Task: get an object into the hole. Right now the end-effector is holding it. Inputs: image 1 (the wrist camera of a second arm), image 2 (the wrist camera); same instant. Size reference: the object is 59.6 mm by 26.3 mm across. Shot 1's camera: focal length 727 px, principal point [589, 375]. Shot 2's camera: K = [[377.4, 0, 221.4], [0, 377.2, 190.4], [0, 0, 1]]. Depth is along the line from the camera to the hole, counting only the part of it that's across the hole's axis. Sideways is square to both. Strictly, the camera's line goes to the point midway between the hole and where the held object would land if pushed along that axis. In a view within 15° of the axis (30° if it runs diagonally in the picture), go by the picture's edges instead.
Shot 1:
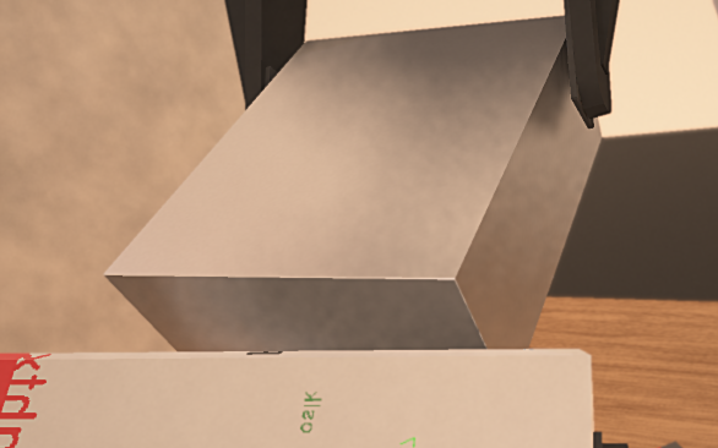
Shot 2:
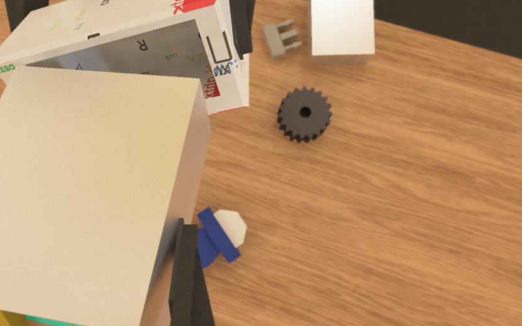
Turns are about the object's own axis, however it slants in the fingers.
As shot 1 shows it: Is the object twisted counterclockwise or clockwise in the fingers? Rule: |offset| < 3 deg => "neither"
Clockwise
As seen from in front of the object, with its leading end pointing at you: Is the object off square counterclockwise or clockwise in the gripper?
Clockwise
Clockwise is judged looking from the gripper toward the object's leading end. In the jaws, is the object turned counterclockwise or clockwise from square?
Counterclockwise
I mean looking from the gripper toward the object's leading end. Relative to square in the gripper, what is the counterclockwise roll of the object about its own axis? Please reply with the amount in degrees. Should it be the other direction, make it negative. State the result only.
6.7
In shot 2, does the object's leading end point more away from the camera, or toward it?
Away
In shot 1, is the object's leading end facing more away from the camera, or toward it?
Toward
